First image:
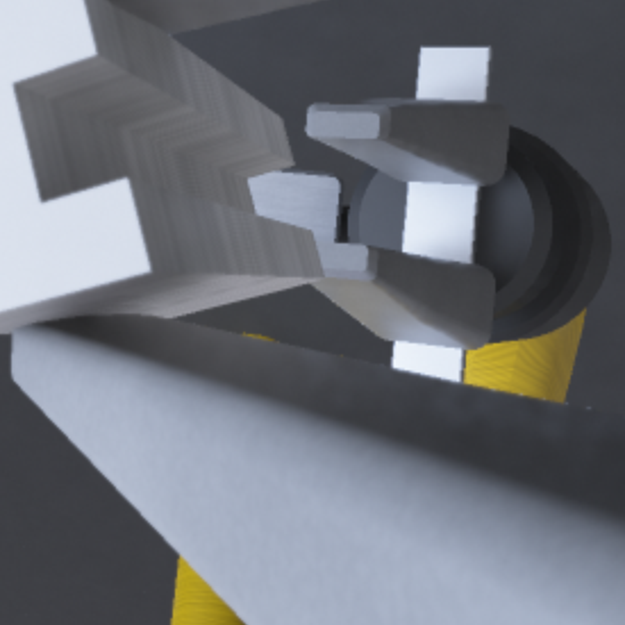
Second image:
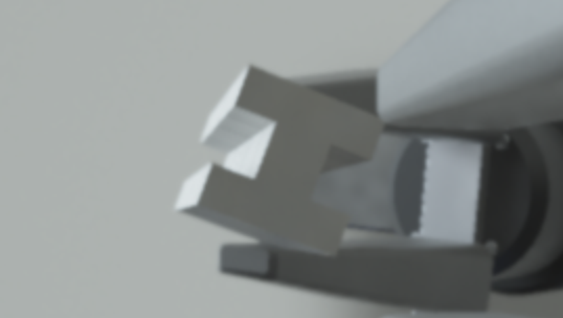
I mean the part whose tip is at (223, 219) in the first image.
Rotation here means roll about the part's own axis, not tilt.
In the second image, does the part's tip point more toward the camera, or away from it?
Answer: toward
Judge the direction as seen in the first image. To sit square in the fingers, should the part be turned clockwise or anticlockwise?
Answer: clockwise
